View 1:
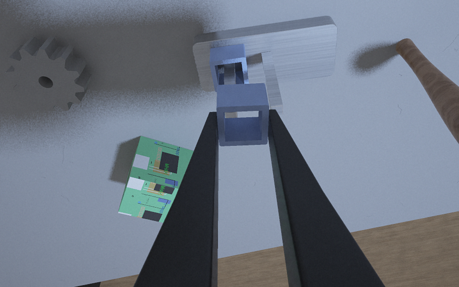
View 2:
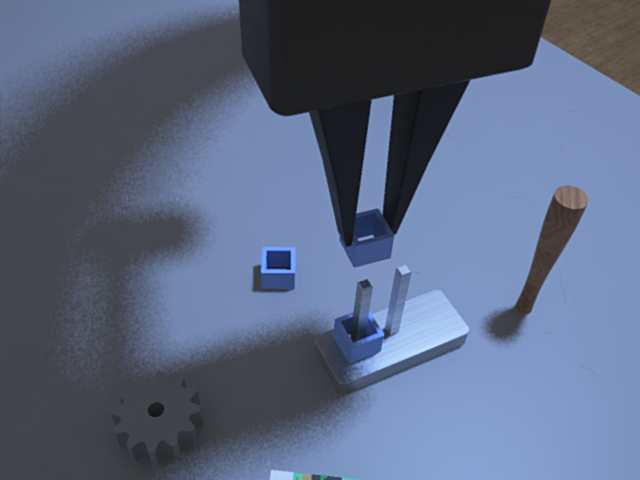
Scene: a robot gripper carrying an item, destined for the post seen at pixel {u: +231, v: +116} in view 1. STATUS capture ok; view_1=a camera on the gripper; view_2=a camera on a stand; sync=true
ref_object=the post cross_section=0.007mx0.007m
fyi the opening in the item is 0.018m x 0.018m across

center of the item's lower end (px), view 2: [364, 248]
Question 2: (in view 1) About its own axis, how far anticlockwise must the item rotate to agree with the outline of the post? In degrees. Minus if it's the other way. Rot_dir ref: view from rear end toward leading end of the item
6
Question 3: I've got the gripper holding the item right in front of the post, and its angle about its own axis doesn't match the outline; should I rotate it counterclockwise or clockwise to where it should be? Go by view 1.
Rotate it 6° counterclockwise.
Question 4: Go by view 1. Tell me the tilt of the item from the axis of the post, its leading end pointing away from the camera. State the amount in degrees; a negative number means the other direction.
1
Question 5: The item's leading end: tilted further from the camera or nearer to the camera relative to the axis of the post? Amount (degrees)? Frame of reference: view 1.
1° further
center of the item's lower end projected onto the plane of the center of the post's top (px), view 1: [240, 91]
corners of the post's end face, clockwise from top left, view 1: [225, 113], [235, 112], [236, 119], [227, 120]
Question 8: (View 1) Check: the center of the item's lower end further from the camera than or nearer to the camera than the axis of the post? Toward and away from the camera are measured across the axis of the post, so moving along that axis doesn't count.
nearer
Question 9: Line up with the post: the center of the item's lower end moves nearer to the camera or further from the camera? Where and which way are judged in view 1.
further
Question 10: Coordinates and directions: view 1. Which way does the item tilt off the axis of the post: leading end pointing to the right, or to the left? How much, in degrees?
0°
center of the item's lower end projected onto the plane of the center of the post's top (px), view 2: [363, 260]
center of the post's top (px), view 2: [365, 284]
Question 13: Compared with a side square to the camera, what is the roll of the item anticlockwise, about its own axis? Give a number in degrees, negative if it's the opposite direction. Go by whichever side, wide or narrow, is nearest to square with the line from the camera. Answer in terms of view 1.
-2
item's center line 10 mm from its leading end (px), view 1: [242, 115]
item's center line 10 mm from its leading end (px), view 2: [366, 237]
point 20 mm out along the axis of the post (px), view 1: [231, 139]
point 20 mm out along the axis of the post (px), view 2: [368, 262]
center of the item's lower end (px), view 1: [241, 103]
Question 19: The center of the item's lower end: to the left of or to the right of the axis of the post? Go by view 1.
right
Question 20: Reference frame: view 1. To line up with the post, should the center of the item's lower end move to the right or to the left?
left
